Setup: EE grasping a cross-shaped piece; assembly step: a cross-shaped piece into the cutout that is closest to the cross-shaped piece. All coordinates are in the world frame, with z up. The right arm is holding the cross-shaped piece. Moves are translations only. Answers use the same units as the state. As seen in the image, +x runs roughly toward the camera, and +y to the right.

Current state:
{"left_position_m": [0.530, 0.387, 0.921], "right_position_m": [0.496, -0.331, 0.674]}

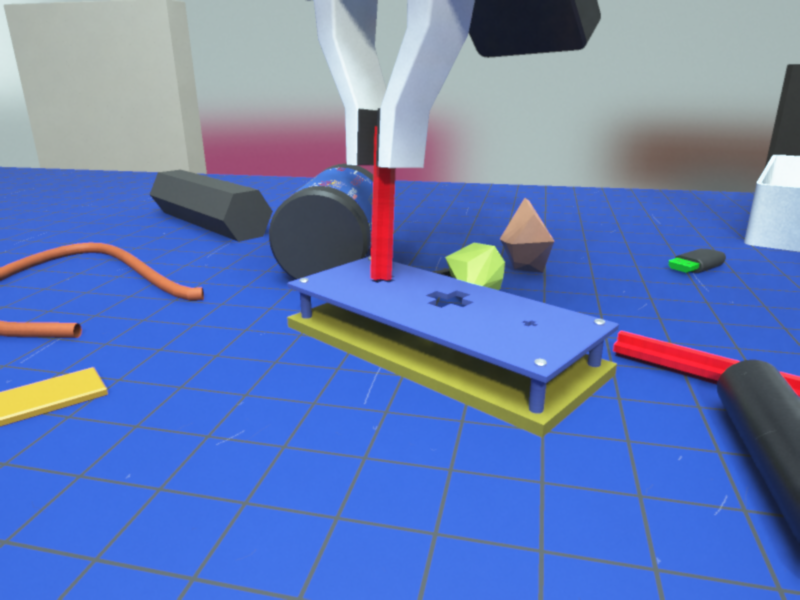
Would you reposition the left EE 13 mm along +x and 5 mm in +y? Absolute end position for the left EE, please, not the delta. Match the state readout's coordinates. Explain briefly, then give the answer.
Now at [0.530, 0.387, 0.921]
Move by [0.013, 0.005, 0.000]
x: 0.530 + 0.013 = 0.543
y: 0.387 + 0.005 = 0.392
z: 0.921 + 0.000 = 0.921
Answer: [0.543, 0.392, 0.921]
